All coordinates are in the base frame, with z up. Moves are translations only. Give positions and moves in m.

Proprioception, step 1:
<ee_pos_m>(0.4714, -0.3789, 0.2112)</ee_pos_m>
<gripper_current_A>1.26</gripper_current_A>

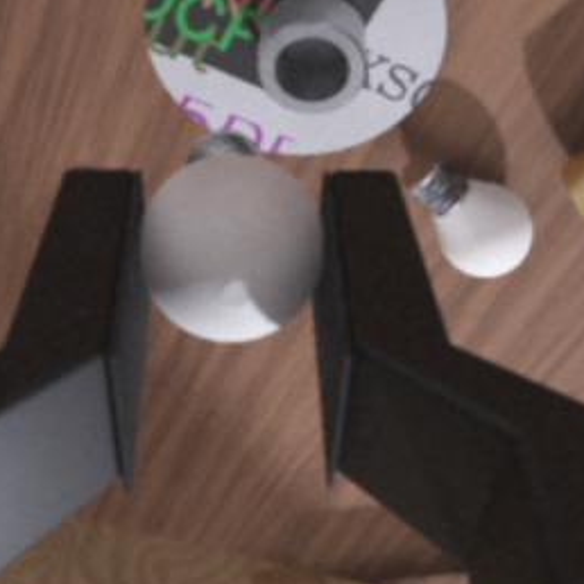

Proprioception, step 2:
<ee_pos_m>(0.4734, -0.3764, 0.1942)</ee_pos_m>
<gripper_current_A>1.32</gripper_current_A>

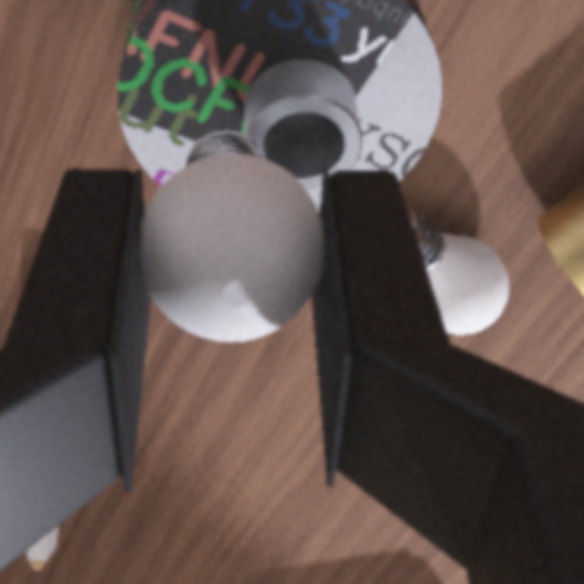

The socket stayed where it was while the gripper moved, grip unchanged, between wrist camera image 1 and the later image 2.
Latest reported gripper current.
1.32 A

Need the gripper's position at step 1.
(0.4714, -0.3789, 0.2112)
